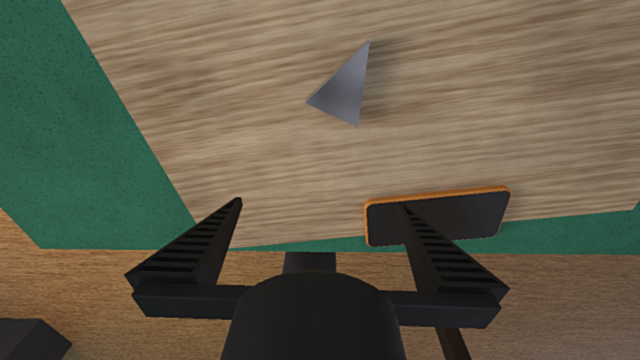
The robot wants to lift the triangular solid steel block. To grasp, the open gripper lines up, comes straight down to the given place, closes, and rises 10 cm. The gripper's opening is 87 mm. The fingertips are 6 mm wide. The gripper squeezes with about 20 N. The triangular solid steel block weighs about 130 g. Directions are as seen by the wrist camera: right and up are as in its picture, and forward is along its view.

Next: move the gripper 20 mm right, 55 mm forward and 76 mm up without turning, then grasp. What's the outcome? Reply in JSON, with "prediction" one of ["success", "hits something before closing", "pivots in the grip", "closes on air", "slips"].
{"prediction": "success"}

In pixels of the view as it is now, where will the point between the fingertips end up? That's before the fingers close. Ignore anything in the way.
(345, 99)

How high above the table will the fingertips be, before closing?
6 mm
